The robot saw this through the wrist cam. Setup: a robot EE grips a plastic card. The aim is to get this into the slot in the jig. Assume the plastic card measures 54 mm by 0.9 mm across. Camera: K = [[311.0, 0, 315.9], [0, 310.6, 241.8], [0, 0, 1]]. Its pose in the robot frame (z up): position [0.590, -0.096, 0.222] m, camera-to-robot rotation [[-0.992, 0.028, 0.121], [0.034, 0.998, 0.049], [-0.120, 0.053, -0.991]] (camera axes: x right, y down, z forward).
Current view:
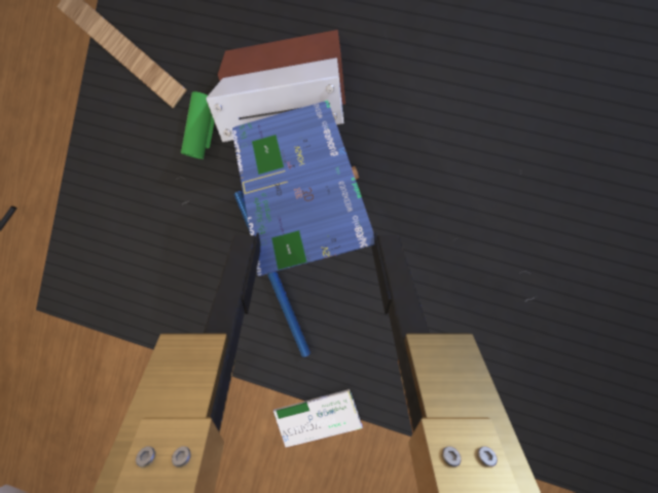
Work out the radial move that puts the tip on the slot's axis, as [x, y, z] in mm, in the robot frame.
[0.1, 2.9, -2.4]
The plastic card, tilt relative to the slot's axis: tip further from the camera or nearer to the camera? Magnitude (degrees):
19° nearer
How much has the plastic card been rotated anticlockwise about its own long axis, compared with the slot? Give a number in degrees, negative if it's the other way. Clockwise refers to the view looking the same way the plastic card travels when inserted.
1
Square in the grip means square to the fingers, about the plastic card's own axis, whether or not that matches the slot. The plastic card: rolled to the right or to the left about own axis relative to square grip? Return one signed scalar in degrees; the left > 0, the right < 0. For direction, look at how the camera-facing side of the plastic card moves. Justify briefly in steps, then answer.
Across its tip, its midline runs from x=234, y=126 to x=325, y=101
Square in the fingers, that would run from x=232, y=122 to x=325, y=105
So it's rolled about 7° to the left
So: 7
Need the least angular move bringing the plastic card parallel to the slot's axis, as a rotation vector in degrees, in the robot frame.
[26, 11, -7]
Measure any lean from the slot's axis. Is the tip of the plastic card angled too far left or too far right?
Too far left
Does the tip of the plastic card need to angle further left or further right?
Further right
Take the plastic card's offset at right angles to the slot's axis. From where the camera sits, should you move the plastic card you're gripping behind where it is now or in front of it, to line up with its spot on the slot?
Behind
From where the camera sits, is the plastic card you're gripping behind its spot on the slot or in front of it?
In front
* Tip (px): x=279, y=114
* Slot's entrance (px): x=283, y=111
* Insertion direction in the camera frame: [0.02, -0.68, 0.74]
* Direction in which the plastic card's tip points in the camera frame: [-0.24, -0.90, 0.37]
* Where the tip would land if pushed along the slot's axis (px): x=282, y=105
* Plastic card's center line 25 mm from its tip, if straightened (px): x=274, y=133
